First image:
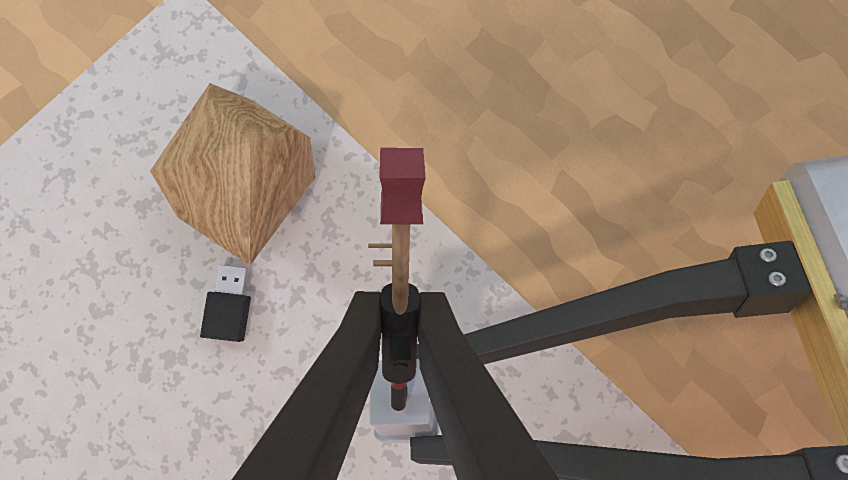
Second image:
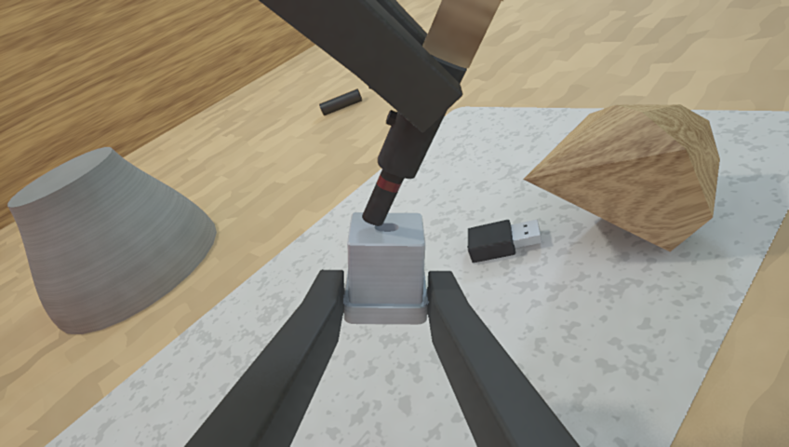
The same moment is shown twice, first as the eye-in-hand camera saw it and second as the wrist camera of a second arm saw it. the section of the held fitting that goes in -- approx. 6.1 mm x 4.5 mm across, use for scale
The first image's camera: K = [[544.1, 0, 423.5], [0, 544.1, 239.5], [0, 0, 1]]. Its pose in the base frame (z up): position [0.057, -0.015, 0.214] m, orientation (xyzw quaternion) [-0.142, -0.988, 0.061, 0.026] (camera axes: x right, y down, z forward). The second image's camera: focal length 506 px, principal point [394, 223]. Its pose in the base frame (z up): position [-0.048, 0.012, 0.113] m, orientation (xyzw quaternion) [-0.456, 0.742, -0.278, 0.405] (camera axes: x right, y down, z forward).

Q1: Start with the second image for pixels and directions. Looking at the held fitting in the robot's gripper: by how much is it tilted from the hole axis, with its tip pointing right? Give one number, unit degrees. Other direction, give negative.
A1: -20.6
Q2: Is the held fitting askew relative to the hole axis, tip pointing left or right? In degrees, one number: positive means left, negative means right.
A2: 20.6
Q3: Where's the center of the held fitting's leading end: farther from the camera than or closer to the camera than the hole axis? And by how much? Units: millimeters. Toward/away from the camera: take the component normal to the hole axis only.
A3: 0.1 mm farther
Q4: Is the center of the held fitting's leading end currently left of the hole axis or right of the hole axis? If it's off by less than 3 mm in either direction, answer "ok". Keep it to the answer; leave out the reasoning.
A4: left
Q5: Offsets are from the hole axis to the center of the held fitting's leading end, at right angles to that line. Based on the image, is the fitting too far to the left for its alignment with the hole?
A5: Yes
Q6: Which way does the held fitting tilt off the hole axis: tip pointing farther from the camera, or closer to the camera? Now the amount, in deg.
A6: 7.7° farther
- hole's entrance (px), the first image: [399, 391]
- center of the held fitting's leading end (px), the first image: [398, 402]
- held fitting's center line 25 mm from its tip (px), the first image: [399, 349]
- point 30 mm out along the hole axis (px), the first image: [385, 363]
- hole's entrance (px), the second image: [386, 227]
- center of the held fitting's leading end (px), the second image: [372, 220]
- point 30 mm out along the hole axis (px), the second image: [387, 115]
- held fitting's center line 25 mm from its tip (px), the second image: [409, 138]
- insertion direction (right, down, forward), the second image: [-0.02, 0.89, 0.46]
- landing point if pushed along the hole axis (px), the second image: [372, 226]
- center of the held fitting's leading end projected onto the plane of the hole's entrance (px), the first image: [399, 403]
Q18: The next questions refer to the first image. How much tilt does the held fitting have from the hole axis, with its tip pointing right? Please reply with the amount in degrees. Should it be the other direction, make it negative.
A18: -6.3
